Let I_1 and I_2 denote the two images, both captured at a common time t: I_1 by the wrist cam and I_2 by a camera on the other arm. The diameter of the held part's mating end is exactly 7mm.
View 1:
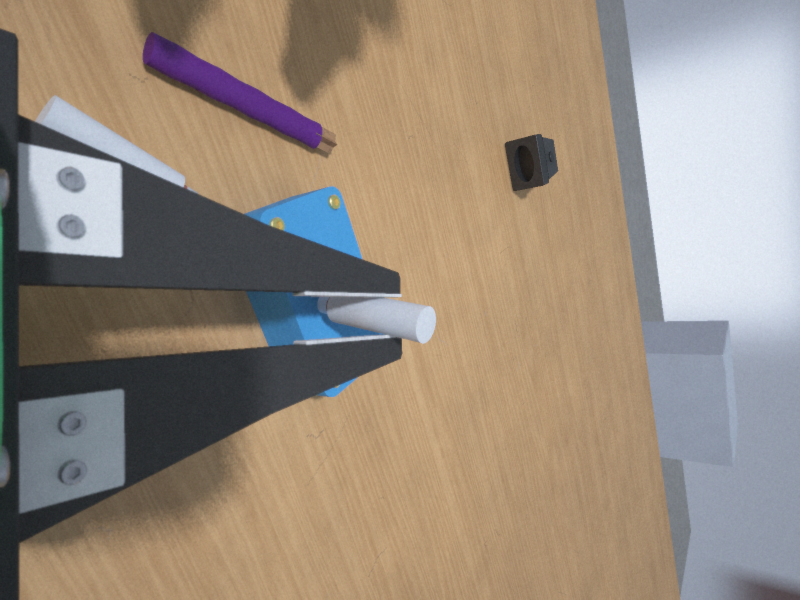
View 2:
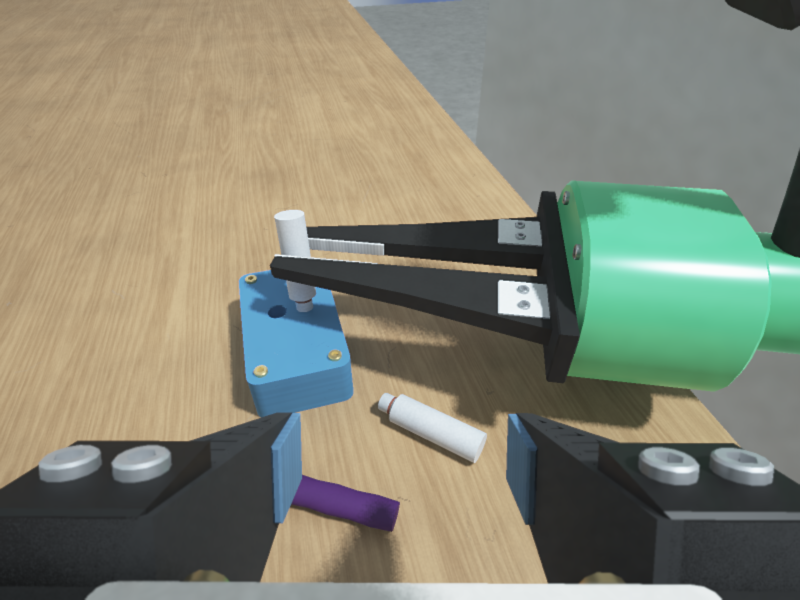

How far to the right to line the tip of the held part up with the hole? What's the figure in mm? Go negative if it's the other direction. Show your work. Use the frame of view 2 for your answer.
Tip at (305, 308), hole at (277, 311)
Gap along the axis ≈ 0.8 mm
Pushed straight in, it lands at (305, 309)
Its miss has a component of 28.1 px to the right
Scale that way ≈ 2.45 px/mm
Offset = 28.1 / 2.45 = 11.5 mm
=> -11.5
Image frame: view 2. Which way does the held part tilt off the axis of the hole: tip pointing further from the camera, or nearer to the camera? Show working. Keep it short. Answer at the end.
If it were straight, the held part would be seen about 49° from end-on
It's seen about 61° from end-on
Its back end leans 61 - 49 = 12° further from the camera, so its tip points nearer to the camera
=> nearer
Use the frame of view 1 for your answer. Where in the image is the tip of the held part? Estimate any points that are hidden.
(324, 302)
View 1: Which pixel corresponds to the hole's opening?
(345, 295)
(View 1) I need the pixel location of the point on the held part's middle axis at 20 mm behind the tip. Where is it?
(370, 312)
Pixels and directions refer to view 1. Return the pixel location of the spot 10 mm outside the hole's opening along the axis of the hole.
(366, 293)
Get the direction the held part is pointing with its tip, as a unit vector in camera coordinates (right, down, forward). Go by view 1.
[-0.82, -0.15, 0.55]
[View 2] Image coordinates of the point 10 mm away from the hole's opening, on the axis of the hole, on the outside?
(272, 293)
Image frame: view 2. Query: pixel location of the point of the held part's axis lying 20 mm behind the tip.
(297, 264)
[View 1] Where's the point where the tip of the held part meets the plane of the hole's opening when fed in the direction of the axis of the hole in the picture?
(322, 303)
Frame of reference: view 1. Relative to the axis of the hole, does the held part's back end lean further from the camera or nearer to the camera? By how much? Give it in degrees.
4 degrees further
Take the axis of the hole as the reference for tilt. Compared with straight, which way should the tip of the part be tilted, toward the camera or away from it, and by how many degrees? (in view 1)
Away from the camera, 4°
